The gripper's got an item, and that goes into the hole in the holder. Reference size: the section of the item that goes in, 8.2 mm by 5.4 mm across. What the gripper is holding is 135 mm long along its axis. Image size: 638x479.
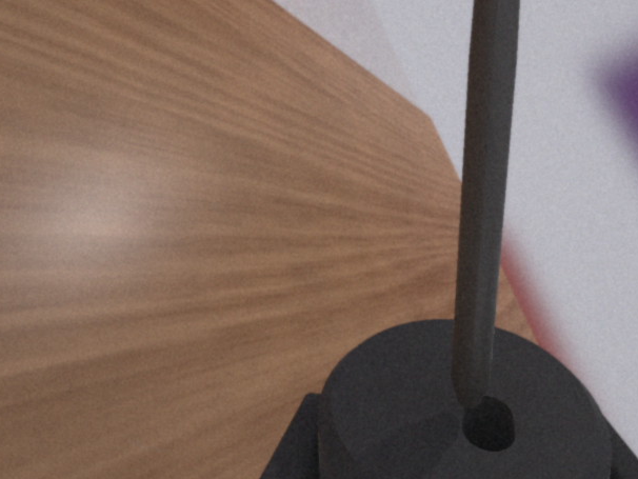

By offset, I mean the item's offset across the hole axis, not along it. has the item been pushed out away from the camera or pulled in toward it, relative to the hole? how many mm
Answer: pushed out away from the camera, 1.0 mm

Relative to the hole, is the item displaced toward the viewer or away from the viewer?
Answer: Away from the viewer

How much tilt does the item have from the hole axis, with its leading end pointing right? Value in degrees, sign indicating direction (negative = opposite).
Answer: -1

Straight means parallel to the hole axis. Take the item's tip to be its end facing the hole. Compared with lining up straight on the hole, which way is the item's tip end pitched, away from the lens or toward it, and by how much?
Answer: Away from the lens, 2°

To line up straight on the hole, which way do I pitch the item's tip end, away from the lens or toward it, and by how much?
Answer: Toward the lens, 2°
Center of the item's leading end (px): (468, 395)
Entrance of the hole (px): (487, 421)
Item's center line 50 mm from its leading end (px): (493, 31)
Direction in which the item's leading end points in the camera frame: [-0.01, 0.97, 0.26]
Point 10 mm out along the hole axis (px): (492, 359)
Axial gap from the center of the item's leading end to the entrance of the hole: 2.9 mm
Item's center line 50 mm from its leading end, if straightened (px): (488, 32)
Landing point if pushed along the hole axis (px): (467, 412)
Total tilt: 2°
